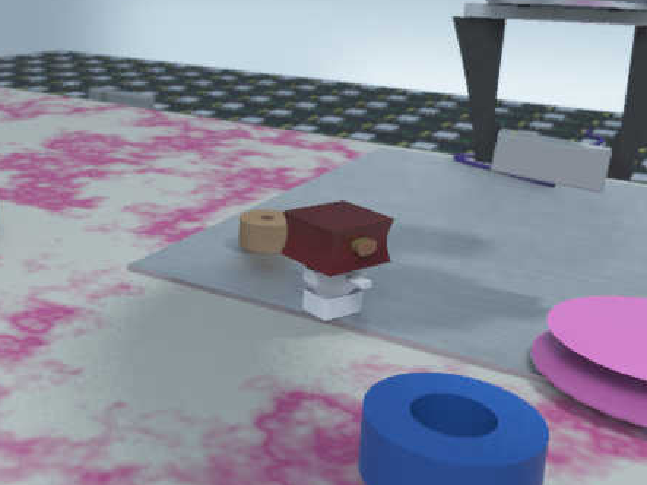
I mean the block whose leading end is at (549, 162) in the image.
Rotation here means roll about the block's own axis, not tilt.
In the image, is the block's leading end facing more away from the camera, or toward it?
toward
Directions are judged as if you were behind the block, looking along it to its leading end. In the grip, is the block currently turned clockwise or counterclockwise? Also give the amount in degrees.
counterclockwise, 5 degrees
